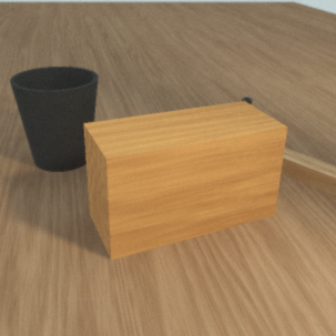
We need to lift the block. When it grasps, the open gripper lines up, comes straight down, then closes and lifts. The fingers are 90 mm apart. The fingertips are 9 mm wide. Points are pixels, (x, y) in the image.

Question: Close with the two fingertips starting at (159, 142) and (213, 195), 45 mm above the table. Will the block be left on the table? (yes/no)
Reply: no
